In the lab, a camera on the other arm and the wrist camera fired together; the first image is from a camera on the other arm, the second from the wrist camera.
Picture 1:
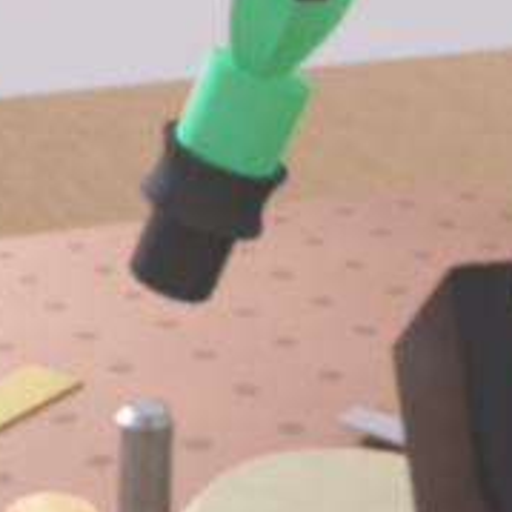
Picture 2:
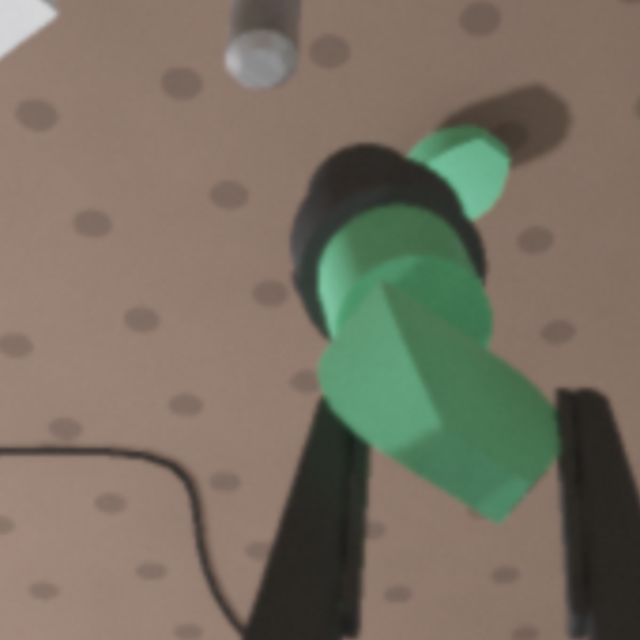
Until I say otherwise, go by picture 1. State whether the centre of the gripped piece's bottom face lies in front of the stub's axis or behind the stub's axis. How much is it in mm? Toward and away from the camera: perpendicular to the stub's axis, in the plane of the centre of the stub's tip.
in front, 14.1 mm
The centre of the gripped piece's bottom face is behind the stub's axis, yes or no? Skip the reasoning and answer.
no
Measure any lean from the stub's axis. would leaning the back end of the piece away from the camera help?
yes
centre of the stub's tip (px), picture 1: (146, 407)
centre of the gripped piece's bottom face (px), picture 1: (169, 281)
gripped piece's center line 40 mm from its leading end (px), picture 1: (264, 62)
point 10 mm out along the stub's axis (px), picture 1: (147, 359)
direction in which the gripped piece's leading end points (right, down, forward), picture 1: [-0.32, 0.79, 0.52]
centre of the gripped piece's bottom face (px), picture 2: (364, 197)
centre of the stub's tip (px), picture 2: (261, 68)
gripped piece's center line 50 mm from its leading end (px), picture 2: (433, 379)
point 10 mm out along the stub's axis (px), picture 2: (259, 109)
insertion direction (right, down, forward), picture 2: [-0.06, -0.64, 0.77]
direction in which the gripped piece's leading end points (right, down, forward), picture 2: [-0.19, -0.34, 0.92]
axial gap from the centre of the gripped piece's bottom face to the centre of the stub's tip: 30.5 mm
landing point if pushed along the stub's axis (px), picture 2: (360, 61)
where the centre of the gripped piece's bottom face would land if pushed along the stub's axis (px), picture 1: (164, 440)
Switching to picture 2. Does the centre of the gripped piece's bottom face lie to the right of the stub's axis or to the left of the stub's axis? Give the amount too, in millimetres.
right, 14.4 mm
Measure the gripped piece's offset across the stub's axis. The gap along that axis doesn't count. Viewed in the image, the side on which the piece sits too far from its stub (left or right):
Right
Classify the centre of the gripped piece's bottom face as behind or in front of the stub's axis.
in front
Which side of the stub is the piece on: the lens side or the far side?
the lens side
